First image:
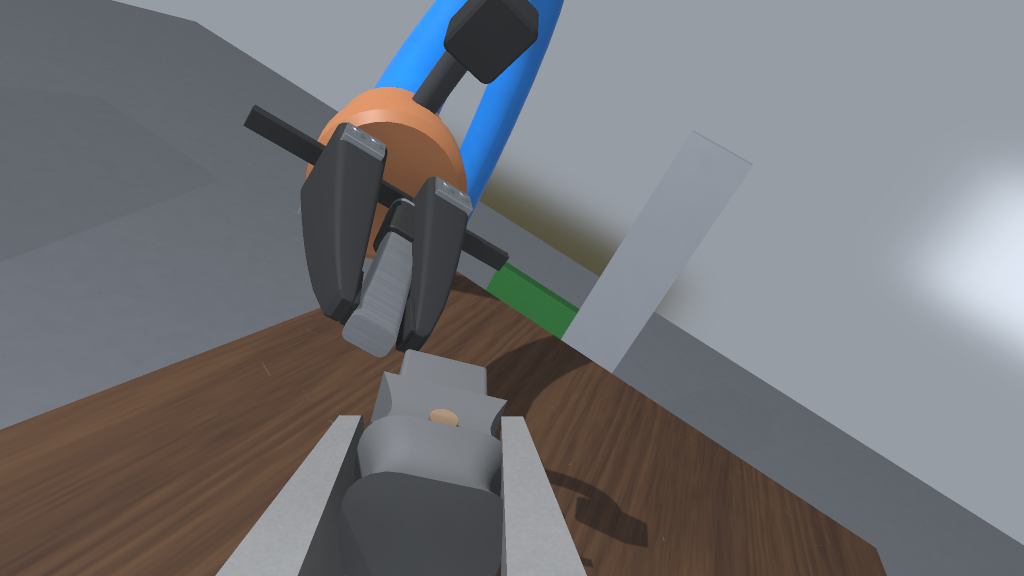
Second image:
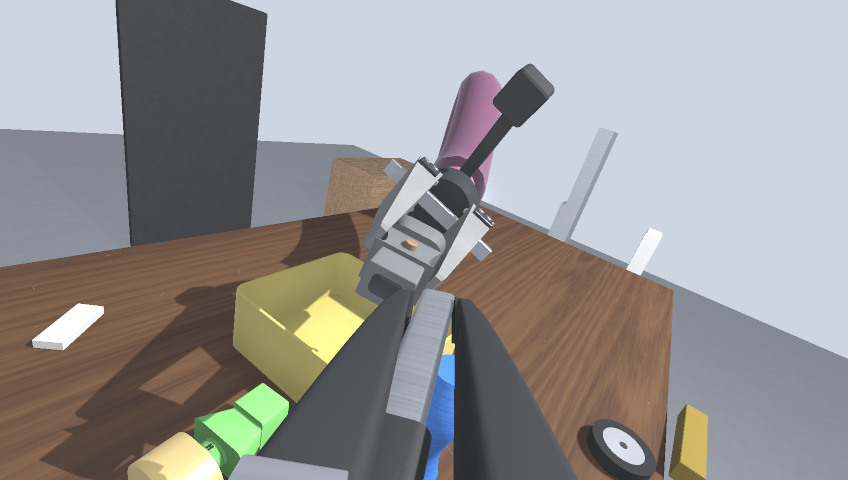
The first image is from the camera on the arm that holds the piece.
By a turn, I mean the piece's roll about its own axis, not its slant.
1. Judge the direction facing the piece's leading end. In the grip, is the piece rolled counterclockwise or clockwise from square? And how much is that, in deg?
Counterclockwise, 16°
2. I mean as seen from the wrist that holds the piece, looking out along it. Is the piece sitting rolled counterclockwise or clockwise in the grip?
Clockwise
